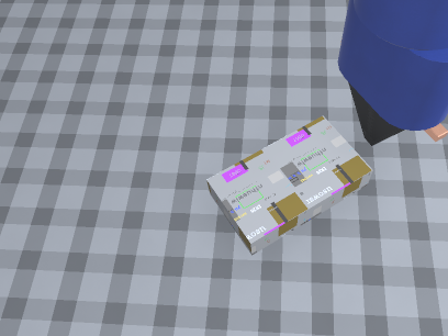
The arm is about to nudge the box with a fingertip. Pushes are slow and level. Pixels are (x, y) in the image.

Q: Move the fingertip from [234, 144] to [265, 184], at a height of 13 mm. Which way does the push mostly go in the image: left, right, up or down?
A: down

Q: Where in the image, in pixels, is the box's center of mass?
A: [289, 182]

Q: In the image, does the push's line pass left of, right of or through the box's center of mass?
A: Left of it

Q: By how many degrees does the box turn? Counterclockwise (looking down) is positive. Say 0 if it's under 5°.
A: 19
